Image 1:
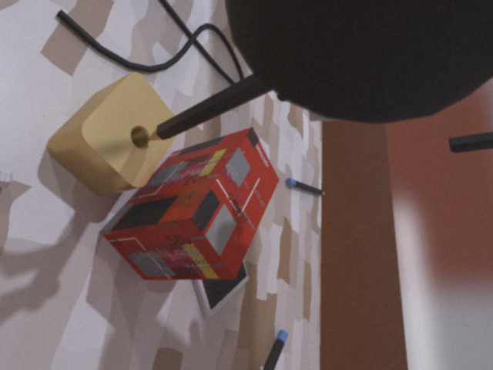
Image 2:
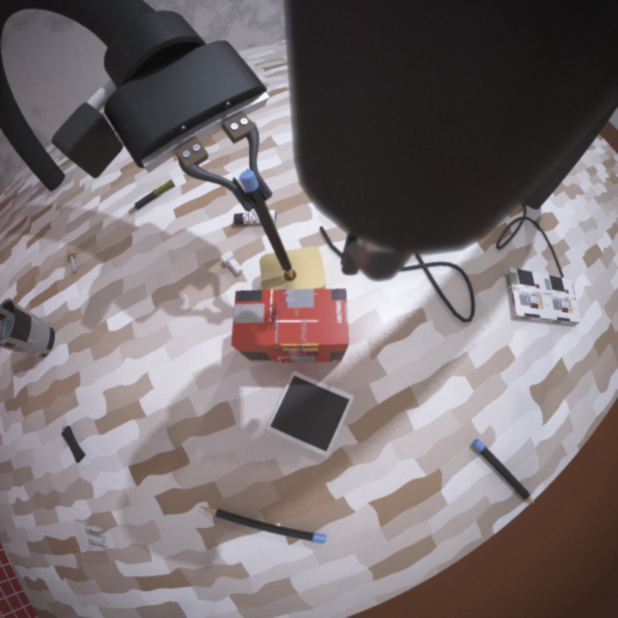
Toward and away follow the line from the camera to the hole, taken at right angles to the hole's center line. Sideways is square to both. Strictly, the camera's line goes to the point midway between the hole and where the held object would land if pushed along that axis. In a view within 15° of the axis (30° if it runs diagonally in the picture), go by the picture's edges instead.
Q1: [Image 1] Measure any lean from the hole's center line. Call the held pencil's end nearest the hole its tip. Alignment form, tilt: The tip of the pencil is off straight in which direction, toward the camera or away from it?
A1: The tip is off straight by 11° away from the camera.
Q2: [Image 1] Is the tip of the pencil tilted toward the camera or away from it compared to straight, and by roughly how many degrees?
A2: Away from the camera, 11°
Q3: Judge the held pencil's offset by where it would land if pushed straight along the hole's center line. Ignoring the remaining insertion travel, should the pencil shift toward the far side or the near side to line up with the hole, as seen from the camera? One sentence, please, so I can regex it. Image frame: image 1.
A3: It should shift toward the near side.
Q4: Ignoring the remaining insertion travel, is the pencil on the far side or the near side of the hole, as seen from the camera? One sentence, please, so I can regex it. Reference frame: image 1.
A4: It is on the far side.
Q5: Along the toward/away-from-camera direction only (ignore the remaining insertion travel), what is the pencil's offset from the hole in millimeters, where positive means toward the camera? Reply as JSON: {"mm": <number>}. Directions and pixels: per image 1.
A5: {"mm": -3.5}
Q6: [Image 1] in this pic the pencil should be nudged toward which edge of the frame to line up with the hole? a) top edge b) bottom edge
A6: a
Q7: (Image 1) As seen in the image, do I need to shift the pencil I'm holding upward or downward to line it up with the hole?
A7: upward
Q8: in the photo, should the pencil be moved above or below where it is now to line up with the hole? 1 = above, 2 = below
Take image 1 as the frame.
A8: 1
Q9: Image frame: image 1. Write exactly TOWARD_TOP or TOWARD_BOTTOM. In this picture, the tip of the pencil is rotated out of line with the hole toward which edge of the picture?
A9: TOWARD_BOTTOM
